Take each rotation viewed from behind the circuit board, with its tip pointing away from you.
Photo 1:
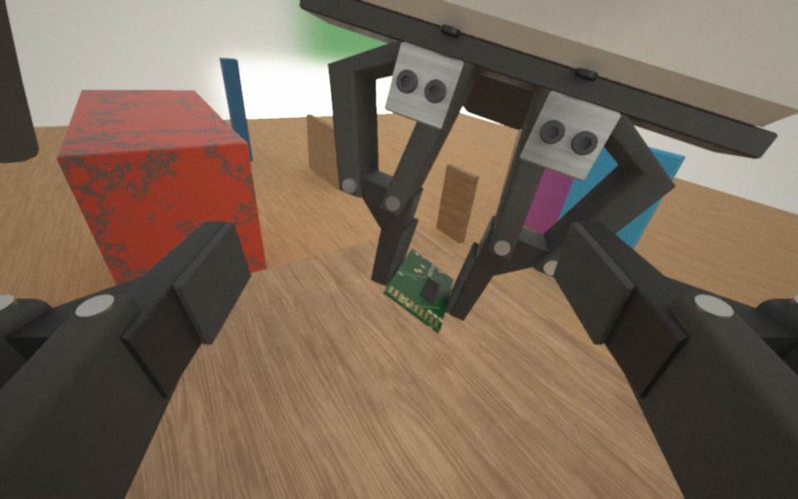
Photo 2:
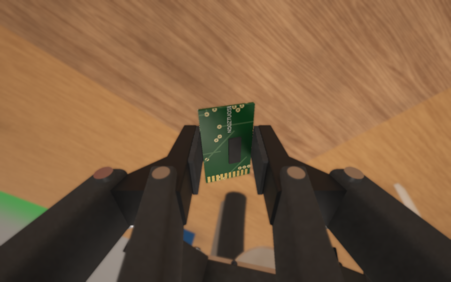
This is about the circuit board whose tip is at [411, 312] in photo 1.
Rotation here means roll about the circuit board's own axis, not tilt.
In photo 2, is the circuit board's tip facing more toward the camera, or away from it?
Away

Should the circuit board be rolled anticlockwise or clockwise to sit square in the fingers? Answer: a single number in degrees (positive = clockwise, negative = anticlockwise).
+16
